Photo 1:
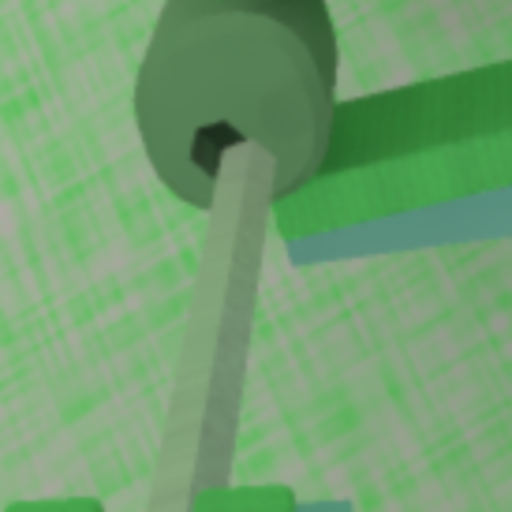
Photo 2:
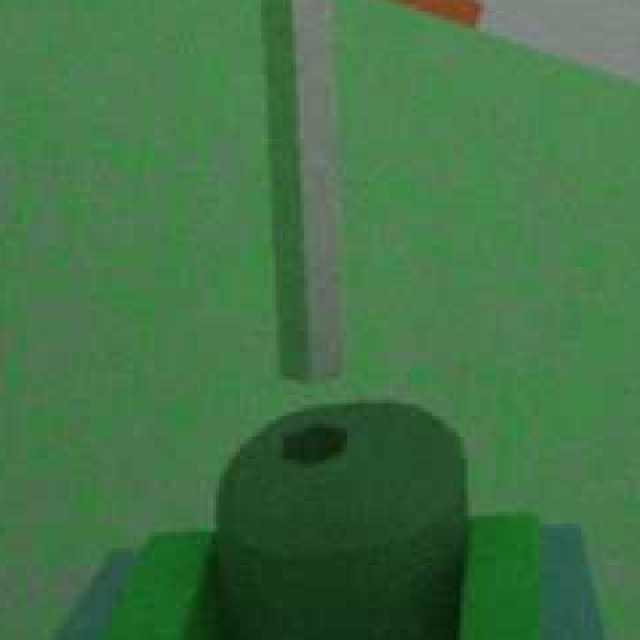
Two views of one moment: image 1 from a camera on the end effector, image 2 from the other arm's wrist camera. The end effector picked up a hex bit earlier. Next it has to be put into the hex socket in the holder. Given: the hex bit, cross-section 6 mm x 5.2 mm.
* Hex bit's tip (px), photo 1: (247, 167)
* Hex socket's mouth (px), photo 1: (218, 149)
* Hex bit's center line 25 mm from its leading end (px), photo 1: (224, 298)
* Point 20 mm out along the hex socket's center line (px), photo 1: (195, 245)
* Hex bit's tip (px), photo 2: (314, 367)
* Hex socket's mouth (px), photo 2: (314, 444)
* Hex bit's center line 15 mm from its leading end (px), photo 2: (305, 188)
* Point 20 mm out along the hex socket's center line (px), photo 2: (301, 214)
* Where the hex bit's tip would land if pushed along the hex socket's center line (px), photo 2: (320, 474)
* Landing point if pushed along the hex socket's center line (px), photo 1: (255, 127)
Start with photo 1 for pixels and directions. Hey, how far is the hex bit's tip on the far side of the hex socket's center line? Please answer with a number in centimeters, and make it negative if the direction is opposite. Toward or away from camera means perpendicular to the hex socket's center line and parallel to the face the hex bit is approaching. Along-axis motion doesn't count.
-0.30
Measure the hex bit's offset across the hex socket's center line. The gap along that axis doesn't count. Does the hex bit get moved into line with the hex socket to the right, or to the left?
left
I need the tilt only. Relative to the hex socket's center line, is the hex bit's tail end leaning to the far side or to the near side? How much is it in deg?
1 degree to the near side
